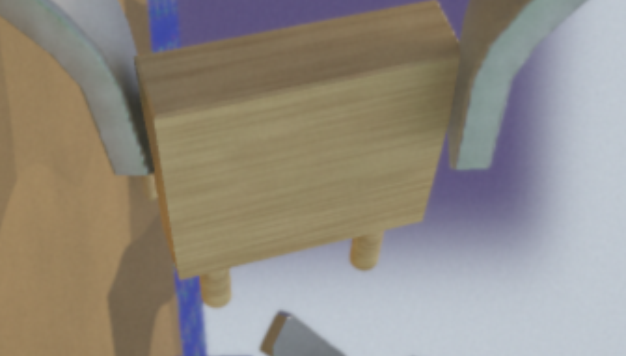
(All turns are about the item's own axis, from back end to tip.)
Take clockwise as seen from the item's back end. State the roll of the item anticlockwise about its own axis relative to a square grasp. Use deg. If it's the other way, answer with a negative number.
18
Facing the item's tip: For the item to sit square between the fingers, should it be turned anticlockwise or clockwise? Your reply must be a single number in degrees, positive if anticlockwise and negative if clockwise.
18
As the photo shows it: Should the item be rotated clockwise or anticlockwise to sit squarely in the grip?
Clockwise
